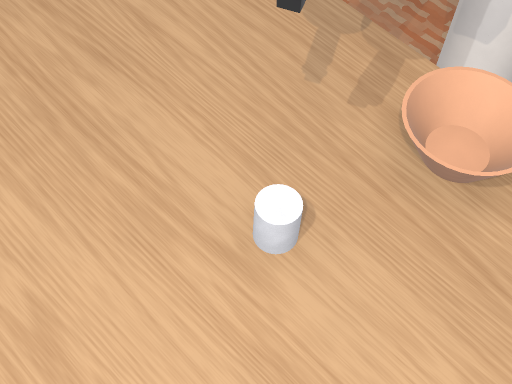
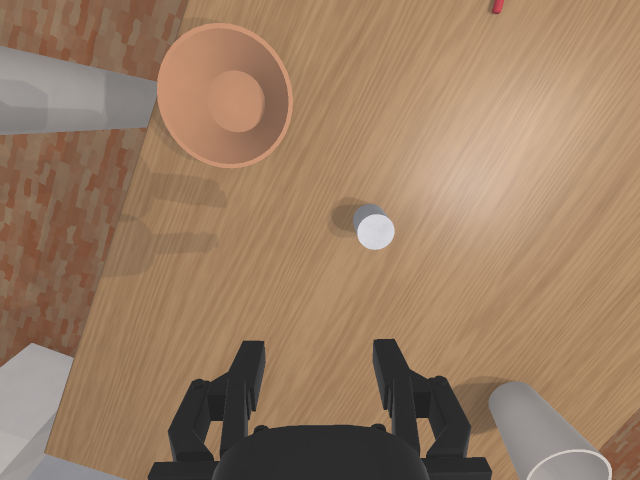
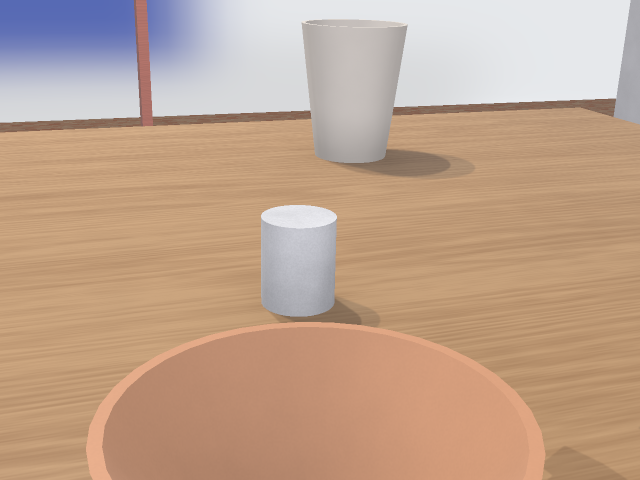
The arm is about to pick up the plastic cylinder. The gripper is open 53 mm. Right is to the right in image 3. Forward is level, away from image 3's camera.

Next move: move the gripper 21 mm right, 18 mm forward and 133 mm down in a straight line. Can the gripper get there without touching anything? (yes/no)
yes
